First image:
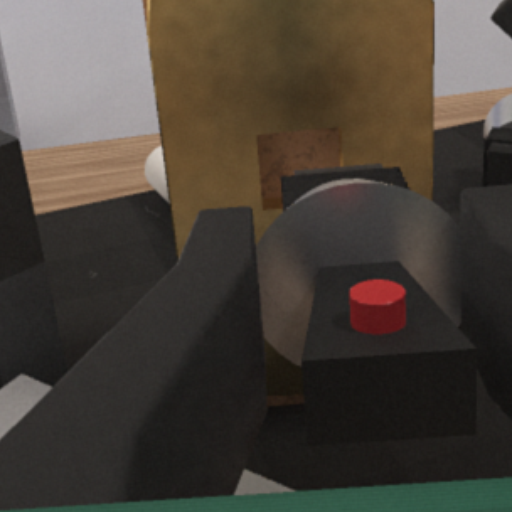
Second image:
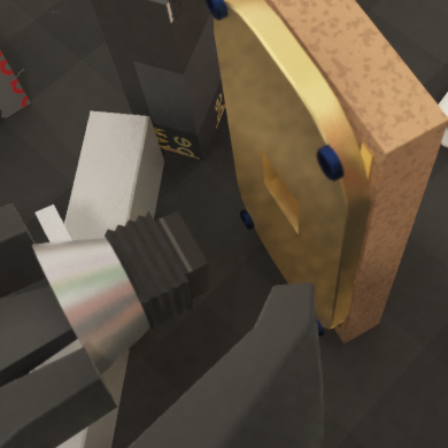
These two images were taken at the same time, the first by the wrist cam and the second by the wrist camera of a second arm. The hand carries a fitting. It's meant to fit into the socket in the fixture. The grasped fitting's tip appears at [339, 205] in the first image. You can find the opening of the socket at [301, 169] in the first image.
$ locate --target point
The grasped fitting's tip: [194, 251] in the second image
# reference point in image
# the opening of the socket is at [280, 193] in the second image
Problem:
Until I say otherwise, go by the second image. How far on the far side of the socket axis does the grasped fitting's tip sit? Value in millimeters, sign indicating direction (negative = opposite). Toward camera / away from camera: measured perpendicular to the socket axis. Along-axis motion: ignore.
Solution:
-5
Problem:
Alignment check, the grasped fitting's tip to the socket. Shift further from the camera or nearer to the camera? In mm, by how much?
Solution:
5 mm further
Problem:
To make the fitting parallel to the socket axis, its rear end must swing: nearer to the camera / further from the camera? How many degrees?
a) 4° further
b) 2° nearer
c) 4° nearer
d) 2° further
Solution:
a
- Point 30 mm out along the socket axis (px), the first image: [317, 246]
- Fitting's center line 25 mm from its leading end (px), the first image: [356, 270]
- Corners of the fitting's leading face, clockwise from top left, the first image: [296, 170], [378, 164], [380, 239], [301, 245]
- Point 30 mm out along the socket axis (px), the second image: [164, 256]
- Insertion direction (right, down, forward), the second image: [0.85, -0.49, 0.18]
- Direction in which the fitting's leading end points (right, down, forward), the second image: [0.86, -0.44, 0.26]
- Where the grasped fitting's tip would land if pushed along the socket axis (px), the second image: [290, 199]
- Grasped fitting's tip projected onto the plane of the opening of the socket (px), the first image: [323, 148]
